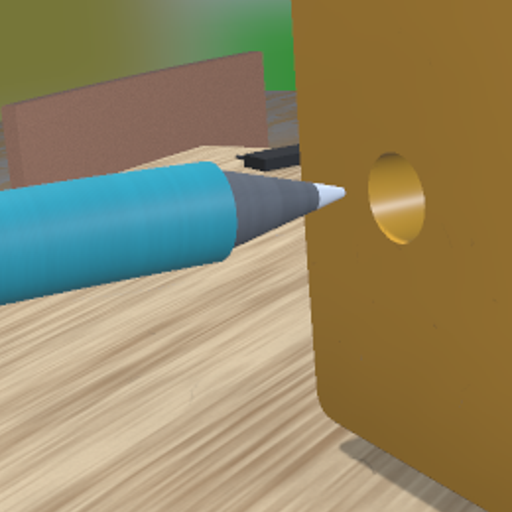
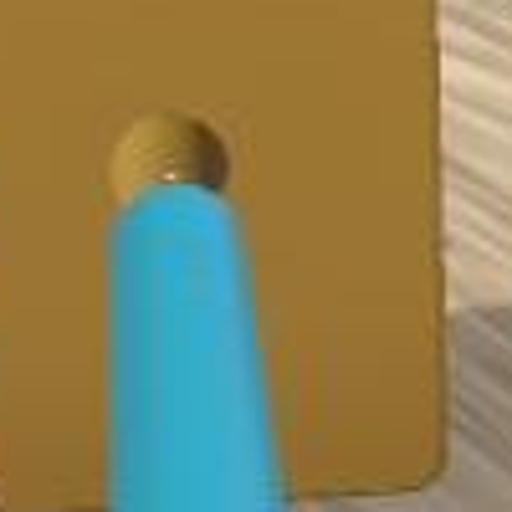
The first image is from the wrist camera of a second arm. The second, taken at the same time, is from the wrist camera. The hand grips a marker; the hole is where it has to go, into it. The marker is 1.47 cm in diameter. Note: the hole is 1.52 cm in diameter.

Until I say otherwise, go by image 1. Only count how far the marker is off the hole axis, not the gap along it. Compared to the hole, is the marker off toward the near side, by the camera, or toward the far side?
Toward the near side, 1.1 mm.
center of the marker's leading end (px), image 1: (342, 192)
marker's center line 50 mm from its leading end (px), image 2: (183, 335)
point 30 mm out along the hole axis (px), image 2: (171, 267)

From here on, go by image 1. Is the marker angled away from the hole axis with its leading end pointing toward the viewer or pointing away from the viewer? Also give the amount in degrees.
away, 2°

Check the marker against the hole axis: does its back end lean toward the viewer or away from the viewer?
toward
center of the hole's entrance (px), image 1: (395, 198)
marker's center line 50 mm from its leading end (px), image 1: (34, 241)
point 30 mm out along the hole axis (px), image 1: (232, 234)
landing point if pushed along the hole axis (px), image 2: (170, 149)

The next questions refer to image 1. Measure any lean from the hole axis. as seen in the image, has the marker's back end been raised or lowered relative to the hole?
it's been raised.
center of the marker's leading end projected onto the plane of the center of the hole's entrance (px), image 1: (396, 181)
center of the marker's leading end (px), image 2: (170, 180)
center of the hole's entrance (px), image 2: (169, 171)

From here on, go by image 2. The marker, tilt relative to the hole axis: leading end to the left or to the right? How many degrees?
left, 1°

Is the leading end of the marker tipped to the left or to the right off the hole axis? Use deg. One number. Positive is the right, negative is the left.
-1
